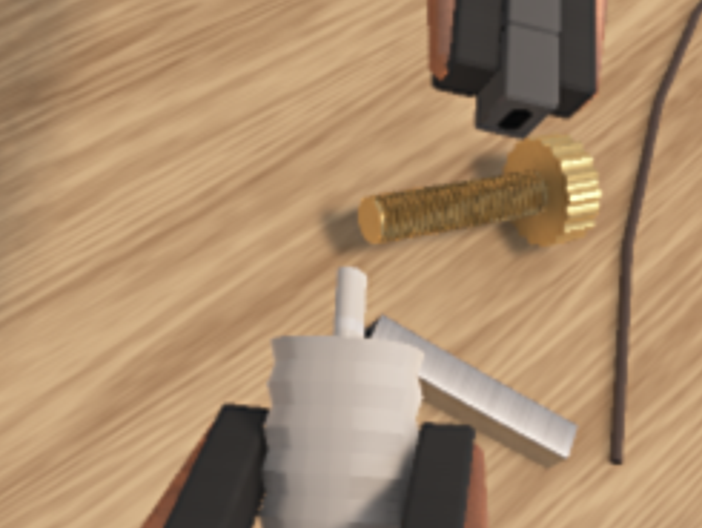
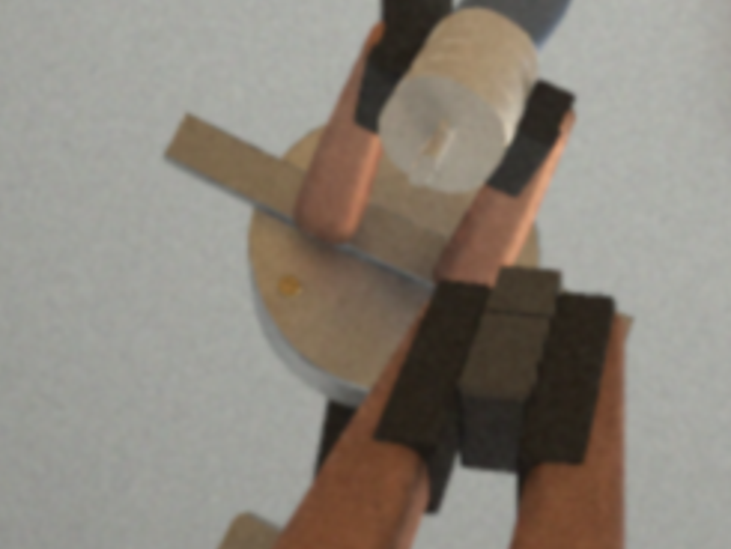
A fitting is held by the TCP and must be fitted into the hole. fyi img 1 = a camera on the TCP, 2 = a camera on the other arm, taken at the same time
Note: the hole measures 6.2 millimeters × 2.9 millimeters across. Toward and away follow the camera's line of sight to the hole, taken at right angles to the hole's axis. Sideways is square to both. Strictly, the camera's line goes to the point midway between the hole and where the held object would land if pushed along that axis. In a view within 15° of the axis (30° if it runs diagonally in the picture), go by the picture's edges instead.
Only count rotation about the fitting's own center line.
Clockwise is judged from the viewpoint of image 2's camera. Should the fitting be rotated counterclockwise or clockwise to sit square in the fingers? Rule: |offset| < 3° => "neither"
counterclockwise
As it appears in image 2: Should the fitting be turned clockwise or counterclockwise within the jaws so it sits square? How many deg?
9° counterclockwise
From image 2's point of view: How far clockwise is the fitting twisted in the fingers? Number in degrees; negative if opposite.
+9
